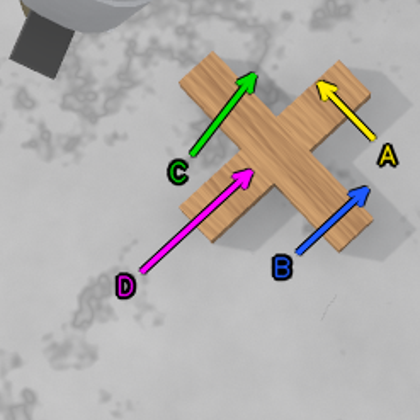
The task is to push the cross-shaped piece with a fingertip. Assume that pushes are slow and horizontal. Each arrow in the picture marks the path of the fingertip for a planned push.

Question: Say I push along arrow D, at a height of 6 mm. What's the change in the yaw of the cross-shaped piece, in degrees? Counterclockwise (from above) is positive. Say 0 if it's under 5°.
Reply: 0
